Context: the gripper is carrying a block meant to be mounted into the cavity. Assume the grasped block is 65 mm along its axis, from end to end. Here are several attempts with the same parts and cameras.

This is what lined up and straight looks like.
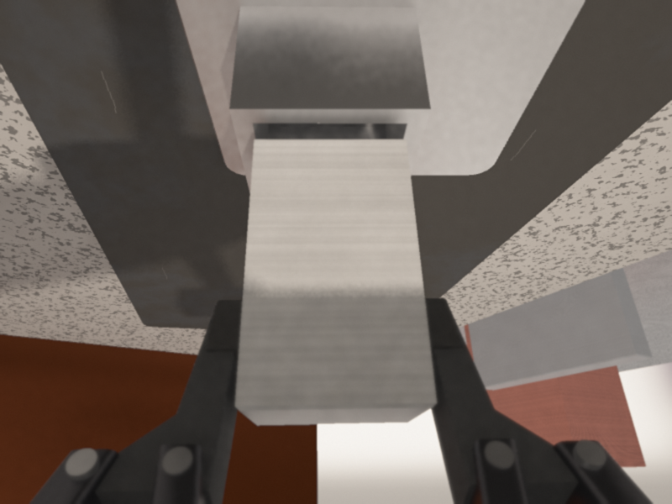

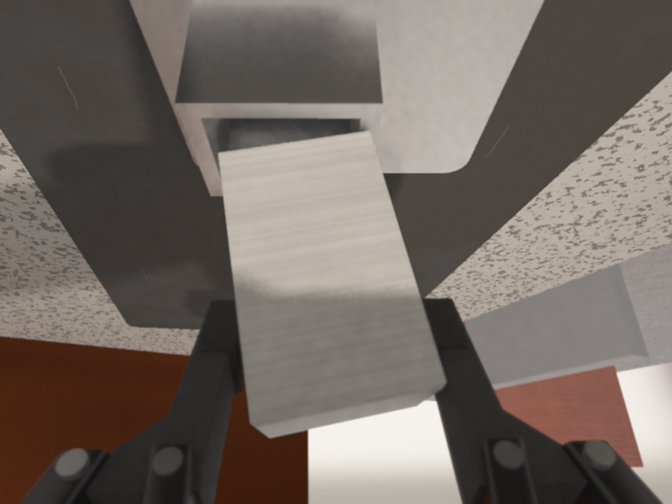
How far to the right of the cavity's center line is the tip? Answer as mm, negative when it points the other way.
3

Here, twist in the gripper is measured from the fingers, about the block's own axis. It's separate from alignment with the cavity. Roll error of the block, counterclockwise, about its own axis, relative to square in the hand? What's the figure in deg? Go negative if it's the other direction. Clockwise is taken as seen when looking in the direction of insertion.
0

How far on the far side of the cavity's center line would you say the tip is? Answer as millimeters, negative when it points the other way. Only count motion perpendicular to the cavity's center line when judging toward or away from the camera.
3

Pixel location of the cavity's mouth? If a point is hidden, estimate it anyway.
(285, 156)

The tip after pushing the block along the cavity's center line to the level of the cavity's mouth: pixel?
(297, 162)

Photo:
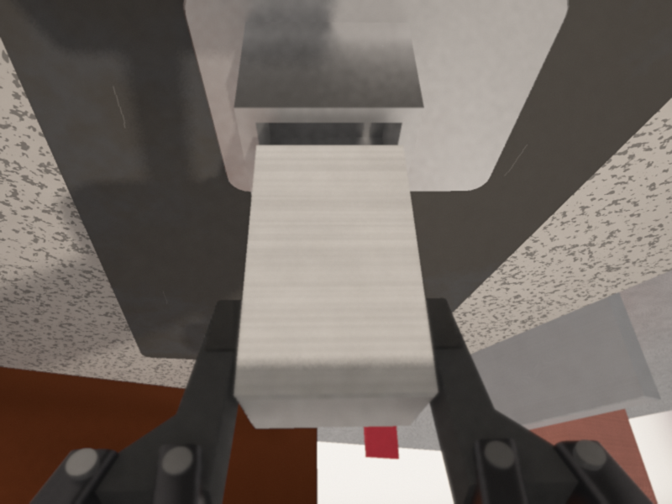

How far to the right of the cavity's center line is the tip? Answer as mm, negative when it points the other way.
0

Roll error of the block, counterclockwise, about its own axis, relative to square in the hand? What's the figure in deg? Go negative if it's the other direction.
0

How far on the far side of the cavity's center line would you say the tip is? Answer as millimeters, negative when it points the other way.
0

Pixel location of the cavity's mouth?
(328, 161)

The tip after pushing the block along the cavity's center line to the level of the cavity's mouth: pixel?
(328, 160)

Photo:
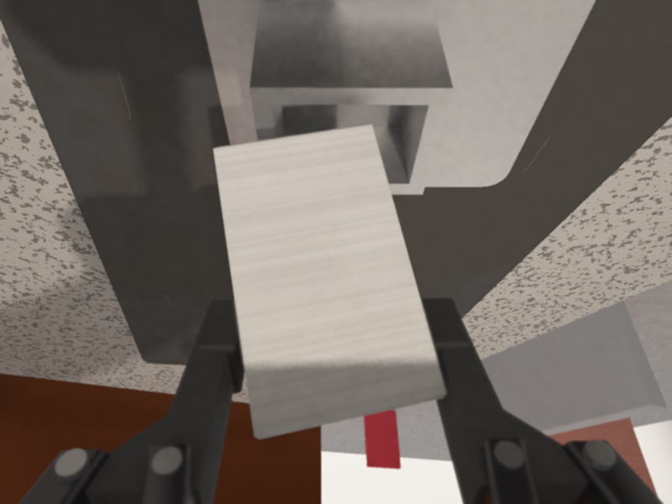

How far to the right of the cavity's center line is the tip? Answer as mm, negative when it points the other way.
-14

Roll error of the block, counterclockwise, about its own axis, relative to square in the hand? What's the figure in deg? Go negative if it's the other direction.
-1

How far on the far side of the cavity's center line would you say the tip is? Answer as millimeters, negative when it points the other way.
-1

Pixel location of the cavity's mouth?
(347, 148)

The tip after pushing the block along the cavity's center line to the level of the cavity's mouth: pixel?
(295, 146)

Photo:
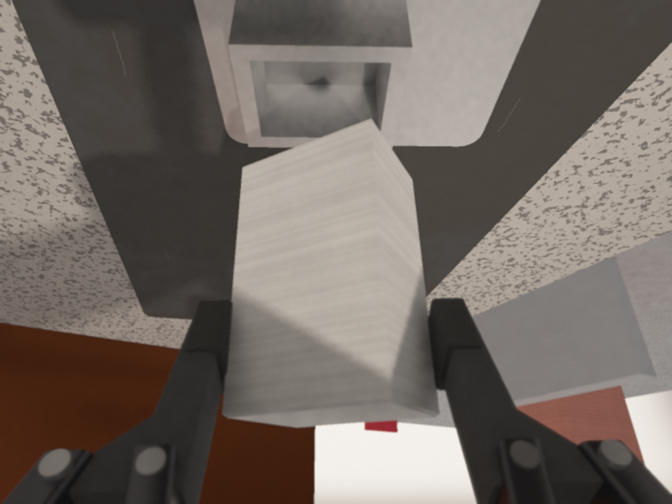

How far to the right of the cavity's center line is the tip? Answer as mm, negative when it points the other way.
3

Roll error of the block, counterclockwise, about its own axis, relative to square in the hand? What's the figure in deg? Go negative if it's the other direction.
30

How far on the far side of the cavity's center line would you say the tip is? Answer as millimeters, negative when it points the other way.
1

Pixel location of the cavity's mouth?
(320, 103)

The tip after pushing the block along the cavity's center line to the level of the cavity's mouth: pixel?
(329, 105)

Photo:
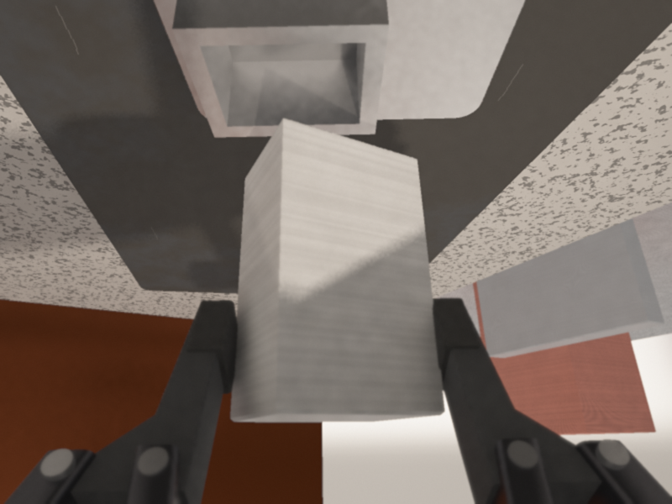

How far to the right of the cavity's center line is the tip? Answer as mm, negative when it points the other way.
11

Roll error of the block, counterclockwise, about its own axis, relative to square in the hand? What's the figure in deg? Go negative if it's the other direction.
-26

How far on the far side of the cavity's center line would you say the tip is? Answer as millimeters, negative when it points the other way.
11

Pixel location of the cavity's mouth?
(288, 89)

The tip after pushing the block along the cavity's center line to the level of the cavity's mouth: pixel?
(327, 115)
